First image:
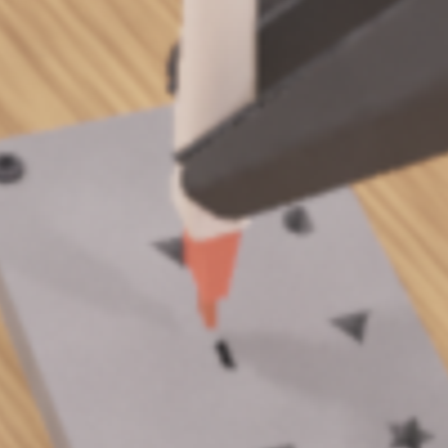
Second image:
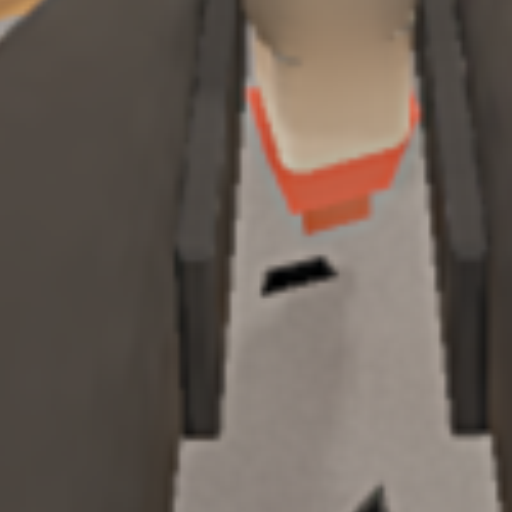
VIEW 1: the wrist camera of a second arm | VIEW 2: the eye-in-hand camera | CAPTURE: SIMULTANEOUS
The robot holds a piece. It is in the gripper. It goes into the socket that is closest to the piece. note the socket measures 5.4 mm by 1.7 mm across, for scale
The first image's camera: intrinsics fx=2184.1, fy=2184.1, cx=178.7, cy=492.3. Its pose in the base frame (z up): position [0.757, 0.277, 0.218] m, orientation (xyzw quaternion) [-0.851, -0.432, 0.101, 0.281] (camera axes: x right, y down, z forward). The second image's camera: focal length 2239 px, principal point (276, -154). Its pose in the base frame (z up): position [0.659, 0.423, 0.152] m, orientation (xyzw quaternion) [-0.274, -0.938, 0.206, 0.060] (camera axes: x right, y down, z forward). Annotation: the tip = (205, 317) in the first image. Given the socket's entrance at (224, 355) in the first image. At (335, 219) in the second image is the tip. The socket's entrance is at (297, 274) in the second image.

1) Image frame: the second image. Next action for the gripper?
Swing the piece's upper end 3° down in the image, pivoting on its tip. Move the piece 2.4 mm left and 2.5 mm down in the image. Then push it straight in.
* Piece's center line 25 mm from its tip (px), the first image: (211, 181)
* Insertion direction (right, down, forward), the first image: [-0.07, 0.57, 0.82]
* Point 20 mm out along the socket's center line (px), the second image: (299, 188)
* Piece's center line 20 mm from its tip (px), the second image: (332, 103)
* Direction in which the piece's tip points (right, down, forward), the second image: [0.03, 0.47, 0.88]
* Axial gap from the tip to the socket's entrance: 4.4 mm
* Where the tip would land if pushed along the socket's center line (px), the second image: (333, 237)
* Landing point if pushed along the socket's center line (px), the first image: (202, 340)

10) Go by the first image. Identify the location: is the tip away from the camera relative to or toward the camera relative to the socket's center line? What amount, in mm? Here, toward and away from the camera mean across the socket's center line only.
1.9 mm away

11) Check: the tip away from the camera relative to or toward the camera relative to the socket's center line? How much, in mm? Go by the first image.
1.9 mm away
